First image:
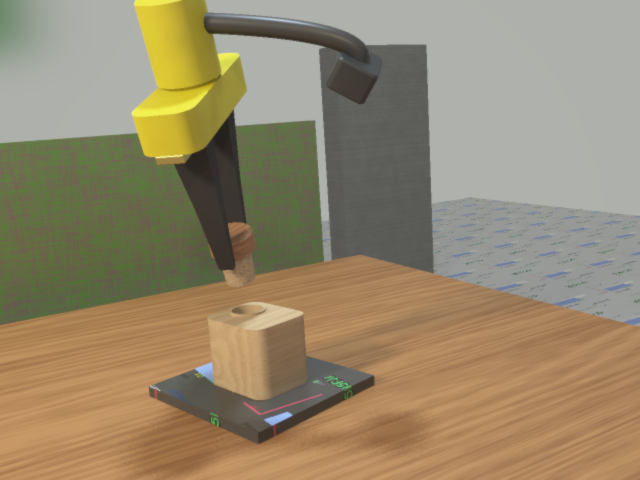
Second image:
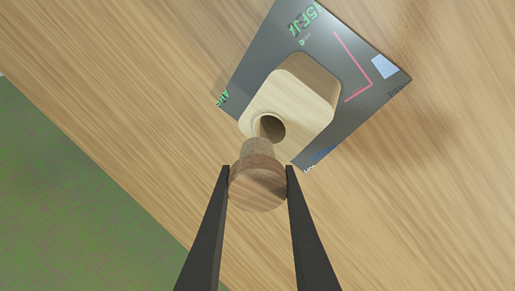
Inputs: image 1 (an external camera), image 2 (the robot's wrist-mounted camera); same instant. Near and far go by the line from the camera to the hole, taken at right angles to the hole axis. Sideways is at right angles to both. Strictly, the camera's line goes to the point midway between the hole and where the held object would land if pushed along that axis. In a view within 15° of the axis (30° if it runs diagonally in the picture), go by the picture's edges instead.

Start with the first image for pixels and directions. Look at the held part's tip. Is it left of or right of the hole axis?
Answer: left
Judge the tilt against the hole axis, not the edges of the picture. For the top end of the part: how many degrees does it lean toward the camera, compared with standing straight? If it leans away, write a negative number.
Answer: +19°
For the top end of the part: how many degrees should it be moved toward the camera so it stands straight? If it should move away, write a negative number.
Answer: -19°
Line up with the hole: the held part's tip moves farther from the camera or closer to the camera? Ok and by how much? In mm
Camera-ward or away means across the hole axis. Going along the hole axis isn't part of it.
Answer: closer, 2.2 mm
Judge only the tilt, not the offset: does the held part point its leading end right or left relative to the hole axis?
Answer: right
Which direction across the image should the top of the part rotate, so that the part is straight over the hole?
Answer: Right
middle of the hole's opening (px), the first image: [247, 309]
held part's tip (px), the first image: [240, 278]
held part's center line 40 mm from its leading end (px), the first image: [230, 238]
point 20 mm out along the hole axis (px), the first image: [245, 286]
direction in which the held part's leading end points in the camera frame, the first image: [0.15, 0.85, 0.50]
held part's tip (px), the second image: [257, 150]
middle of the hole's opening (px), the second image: [269, 129]
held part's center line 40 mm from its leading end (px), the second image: [257, 188]
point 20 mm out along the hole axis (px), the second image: [261, 141]
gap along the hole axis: 27.2 mm
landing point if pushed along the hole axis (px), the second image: [268, 133]
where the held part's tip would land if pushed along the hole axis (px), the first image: [243, 308]
